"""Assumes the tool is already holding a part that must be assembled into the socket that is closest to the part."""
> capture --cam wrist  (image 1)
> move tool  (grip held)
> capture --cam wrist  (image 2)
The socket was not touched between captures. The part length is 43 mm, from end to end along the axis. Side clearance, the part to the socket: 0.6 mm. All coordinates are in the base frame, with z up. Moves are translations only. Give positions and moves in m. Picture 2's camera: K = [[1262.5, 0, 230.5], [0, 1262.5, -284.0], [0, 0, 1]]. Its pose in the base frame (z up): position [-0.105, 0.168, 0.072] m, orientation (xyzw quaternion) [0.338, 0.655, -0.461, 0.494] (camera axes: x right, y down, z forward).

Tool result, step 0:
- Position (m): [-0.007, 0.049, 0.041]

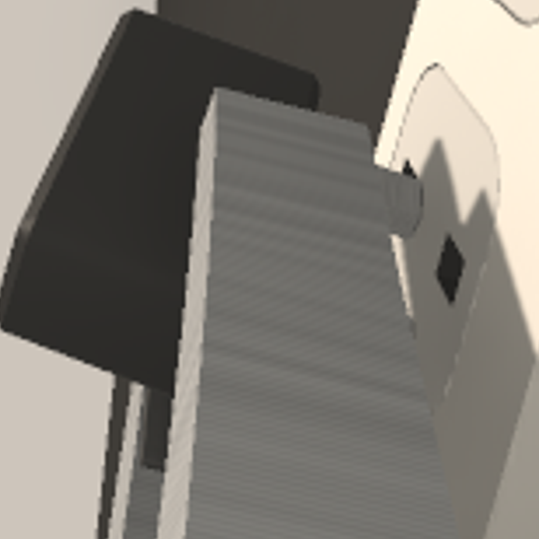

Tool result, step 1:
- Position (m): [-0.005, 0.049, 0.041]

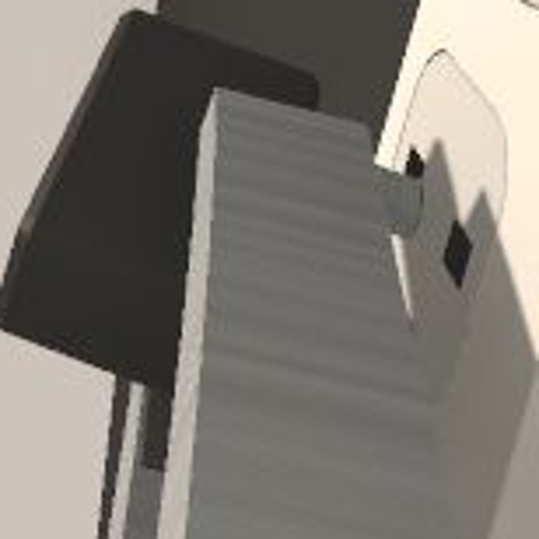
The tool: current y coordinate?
0.049

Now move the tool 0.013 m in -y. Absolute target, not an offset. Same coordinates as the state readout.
[-0.005, 0.036, 0.041]

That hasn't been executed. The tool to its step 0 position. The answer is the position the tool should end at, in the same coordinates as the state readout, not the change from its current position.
[-0.007, 0.049, 0.041]
